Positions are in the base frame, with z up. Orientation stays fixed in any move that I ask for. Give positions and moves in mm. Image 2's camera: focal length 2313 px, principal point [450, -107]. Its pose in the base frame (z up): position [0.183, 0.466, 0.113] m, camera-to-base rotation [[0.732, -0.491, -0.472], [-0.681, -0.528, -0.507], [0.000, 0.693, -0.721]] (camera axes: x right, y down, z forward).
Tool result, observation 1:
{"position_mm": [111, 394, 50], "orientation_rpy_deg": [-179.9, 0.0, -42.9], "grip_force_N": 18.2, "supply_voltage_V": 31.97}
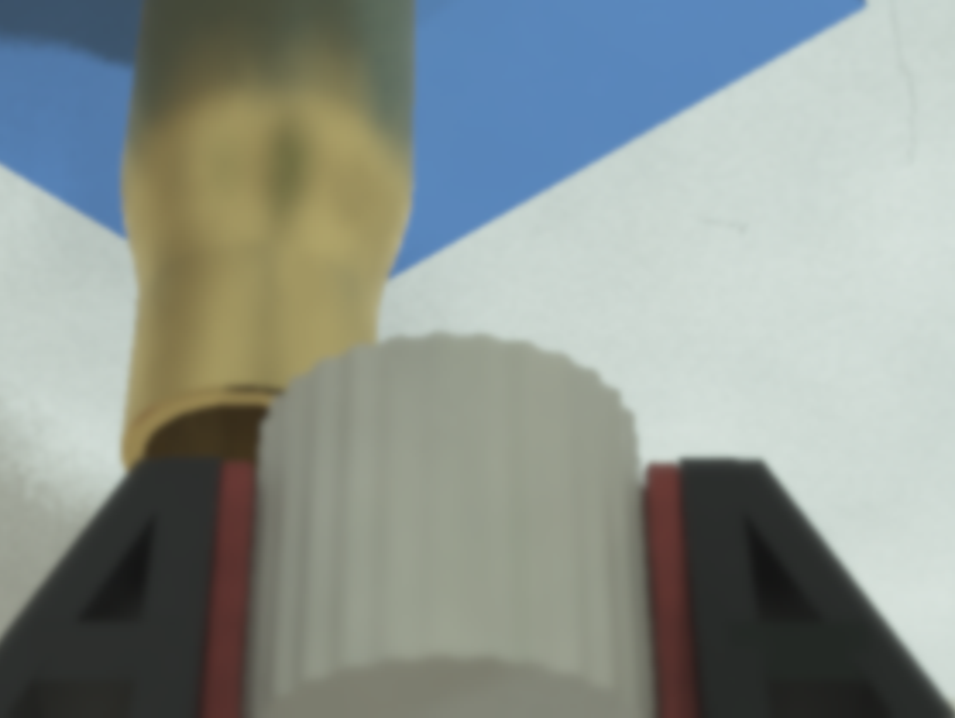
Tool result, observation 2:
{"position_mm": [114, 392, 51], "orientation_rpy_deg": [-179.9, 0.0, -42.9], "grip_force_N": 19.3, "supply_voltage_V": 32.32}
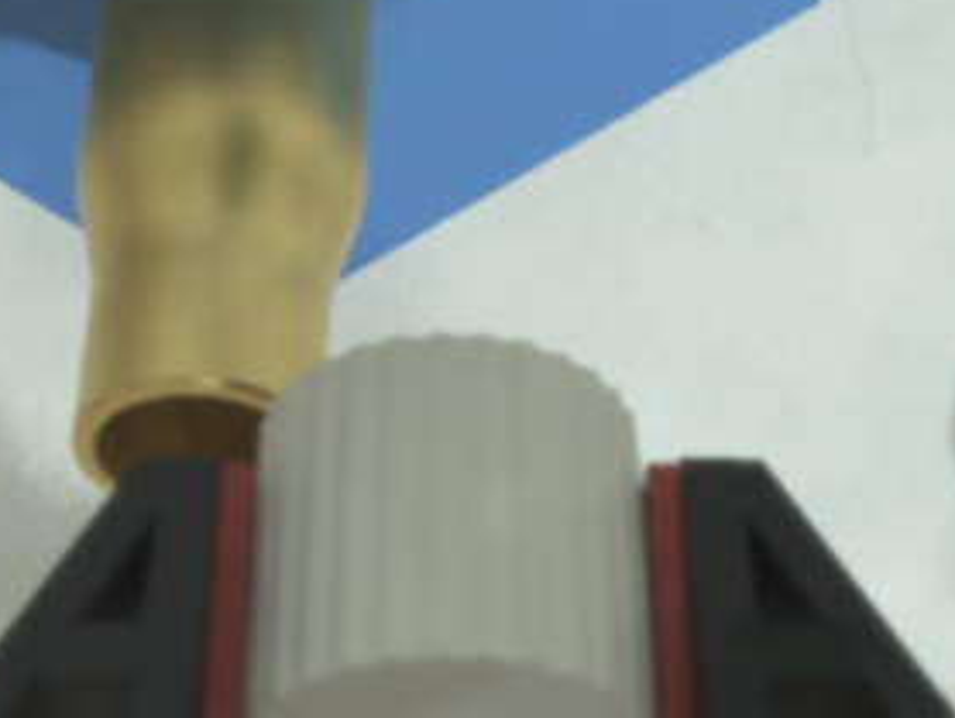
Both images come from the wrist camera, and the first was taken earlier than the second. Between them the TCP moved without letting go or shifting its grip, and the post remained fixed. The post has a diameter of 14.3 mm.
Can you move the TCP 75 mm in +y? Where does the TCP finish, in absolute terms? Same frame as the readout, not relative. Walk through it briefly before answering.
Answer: Now at [114, 392, 51]
Move by [0, 75, 0]
x: 114 + 0 = 114
y: 392 + 75 = 467
z: 51 + 0 = 51
=> [114, 467, 51]
